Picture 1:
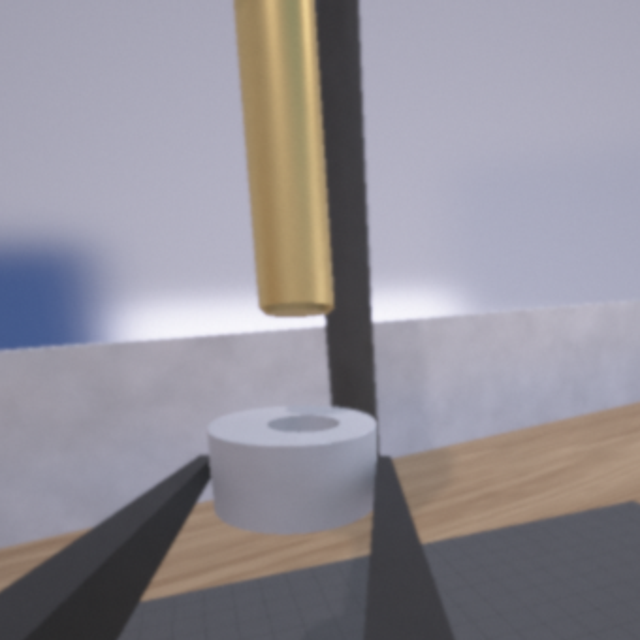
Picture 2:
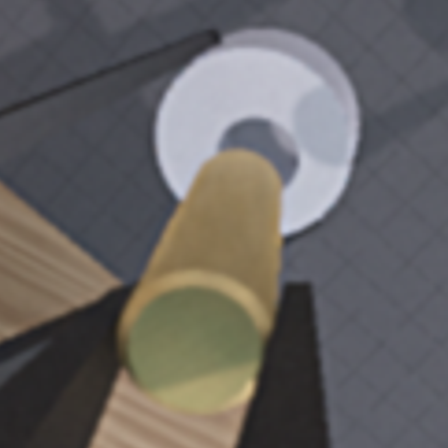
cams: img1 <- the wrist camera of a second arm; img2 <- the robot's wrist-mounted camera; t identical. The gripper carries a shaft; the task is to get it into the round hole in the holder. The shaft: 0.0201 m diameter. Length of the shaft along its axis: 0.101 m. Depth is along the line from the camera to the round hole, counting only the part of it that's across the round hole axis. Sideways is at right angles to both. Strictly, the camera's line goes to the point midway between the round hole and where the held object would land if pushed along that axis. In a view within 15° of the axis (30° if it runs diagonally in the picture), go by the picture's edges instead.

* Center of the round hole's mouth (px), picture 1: [303, 423]

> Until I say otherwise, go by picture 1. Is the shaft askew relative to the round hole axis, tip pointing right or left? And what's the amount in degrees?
Right, 1.9°
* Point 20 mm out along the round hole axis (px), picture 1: [301, 352]
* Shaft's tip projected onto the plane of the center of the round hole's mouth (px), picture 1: [301, 422]
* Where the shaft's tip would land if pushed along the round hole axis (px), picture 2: [258, 153]
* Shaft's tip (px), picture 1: [296, 314]
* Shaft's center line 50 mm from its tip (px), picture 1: [282, 115]
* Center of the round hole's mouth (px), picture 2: [257, 158]
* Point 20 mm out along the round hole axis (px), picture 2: [244, 184]
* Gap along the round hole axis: 30 mm
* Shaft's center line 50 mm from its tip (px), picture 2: [222, 250]

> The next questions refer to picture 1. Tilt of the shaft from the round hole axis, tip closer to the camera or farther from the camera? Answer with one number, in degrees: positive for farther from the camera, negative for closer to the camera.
-10.2

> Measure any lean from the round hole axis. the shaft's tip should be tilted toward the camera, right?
no
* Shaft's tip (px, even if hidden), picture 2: [237, 194]
